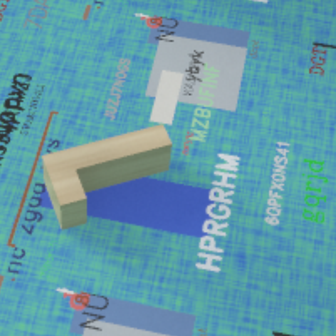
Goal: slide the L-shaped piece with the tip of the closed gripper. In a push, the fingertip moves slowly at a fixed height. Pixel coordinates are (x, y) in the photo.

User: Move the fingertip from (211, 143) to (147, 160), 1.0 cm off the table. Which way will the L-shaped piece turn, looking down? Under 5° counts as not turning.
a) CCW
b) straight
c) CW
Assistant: b
